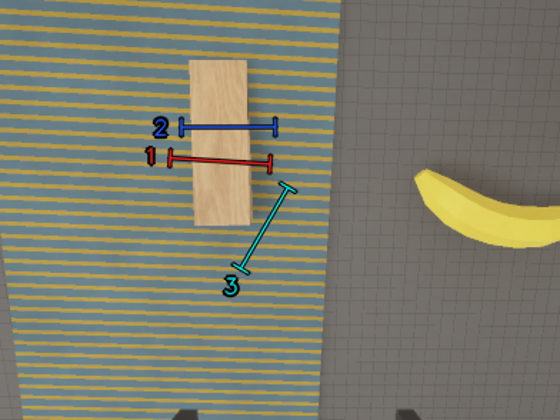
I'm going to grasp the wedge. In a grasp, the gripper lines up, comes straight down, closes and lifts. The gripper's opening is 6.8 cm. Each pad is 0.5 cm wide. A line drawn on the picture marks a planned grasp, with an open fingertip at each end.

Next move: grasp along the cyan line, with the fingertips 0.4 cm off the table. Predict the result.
The fingers miss it, and close on air.
